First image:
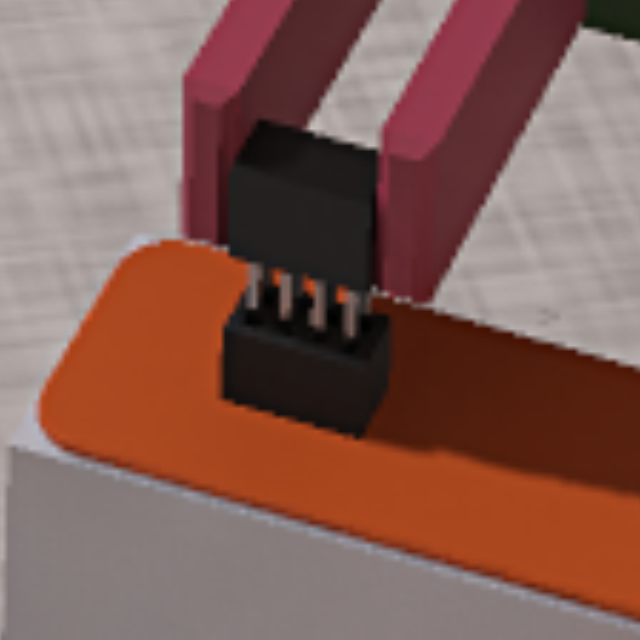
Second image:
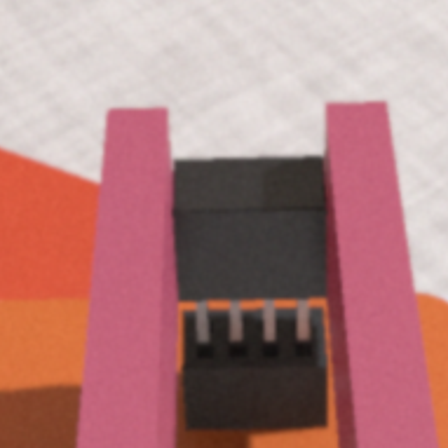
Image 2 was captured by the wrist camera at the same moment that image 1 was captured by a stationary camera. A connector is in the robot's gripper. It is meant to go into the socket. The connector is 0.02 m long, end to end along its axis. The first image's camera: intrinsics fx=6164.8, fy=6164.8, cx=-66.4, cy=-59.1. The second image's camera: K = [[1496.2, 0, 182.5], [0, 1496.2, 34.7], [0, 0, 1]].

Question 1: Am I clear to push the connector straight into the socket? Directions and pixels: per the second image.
Yes. It's lined up and straight, so push it straight in.
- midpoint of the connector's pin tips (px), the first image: (308, 308)
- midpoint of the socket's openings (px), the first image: (307, 322)
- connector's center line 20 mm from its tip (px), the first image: (314, 161)
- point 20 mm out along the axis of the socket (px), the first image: (313, 176)
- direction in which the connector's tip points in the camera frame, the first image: [0.01, 0.77, 0.64]
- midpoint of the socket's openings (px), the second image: (253, 337)
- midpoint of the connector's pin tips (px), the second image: (252, 323)
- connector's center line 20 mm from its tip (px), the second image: (248, 184)
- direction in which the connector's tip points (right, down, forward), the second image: [0.05, 0.80, 0.60]
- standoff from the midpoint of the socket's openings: 2 mm
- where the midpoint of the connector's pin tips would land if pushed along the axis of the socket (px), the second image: (253, 337)
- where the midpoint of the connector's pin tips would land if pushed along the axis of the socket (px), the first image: (308, 323)
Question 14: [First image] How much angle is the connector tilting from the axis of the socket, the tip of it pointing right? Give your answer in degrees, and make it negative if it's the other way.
0
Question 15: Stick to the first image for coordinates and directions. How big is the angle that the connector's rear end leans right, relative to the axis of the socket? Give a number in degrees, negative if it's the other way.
0
